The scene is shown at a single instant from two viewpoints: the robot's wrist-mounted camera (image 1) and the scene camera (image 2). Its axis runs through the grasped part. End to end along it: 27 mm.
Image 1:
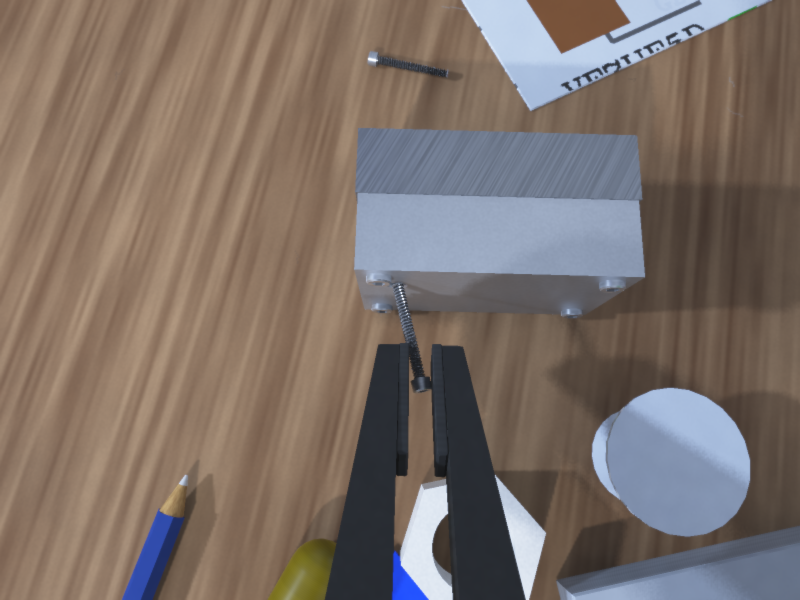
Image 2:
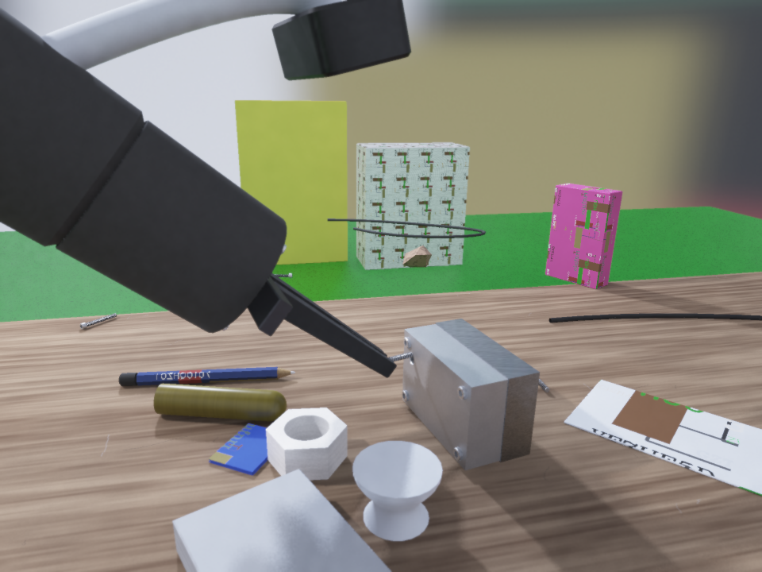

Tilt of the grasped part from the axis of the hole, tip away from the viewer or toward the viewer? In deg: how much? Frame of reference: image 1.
away, 5 deg

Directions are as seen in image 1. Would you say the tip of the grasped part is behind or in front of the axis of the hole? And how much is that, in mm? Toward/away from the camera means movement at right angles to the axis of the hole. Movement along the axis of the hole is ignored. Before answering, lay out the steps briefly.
Image 1: tip at [397, 284], hole at [396, 285]
Image 2: tip at [411, 354], hole at [411, 359]
Let g be the gap along the axis, d the offset away from image 1's camera, and s the offset to the right in image 1
s ≈ 0.1 mm
In image 1 it looks -0.3 mm out along the axis: 0.97 g + 0.25 d = -0.3
In image 2 it looks -2.6 mm across the axis (down is positive): 0.87 d + 0.5 s = -2.6
Solving: g = 0.5 mm, d = -3.0 mm
So: in front, 3.0 mm

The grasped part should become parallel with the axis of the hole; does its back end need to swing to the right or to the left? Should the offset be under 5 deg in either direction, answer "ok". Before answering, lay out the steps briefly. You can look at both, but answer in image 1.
Tip at [397, 284]
20 mm back along its center line: [416, 362]
If it were straight, that would be at [395, 365]
The difference has a component of 20.6 px to the right
At about 4.21 px/mm, that's 20.6 / 4.21 = 4.9 mm
Its back end leans asin(4.9 / 20) = 14° that way, so its tip points to the left
So: left

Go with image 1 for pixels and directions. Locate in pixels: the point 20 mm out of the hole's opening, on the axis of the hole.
[394, 364]

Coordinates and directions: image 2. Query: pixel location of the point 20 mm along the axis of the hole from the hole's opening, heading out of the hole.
[376, 366]

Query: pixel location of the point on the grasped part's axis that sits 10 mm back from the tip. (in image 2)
[396, 358]

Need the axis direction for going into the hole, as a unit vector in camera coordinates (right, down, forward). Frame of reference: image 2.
[0.92, -0.12, 0.37]

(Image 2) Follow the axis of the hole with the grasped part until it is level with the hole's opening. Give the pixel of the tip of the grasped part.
[412, 354]

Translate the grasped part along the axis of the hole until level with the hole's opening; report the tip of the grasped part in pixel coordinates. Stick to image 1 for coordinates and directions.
[397, 282]

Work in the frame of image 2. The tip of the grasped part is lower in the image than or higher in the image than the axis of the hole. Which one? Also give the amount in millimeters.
higher, 2.6 mm

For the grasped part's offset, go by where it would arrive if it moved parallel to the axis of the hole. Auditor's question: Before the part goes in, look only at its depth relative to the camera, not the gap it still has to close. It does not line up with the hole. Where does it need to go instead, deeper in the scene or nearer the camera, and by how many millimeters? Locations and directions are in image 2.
Deeper in the scene, 1.6 mm

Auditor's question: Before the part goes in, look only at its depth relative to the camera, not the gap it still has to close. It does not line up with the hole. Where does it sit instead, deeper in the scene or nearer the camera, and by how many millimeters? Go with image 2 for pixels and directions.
Nearer the camera, 1.6 mm
